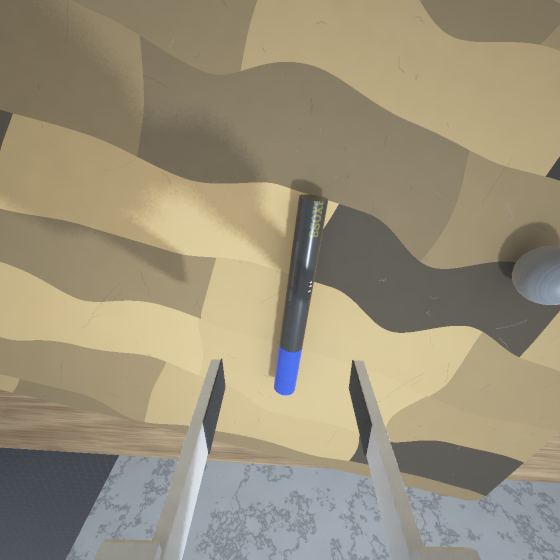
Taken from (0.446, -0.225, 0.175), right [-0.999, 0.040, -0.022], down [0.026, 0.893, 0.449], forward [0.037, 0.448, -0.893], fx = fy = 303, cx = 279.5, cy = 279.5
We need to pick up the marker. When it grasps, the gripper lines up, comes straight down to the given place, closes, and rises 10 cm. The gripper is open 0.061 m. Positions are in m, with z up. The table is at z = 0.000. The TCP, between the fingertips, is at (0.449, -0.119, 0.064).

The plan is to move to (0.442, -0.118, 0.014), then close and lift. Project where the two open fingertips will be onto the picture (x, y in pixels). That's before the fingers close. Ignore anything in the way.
(249, 317) and (346, 317)

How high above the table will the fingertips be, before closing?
0.014 m

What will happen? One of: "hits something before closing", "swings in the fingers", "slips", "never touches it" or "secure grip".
slips

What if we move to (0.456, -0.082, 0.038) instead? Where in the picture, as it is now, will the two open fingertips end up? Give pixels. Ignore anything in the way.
(228, 389) and (327, 390)

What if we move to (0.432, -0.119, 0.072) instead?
(257, 385) and (390, 386)
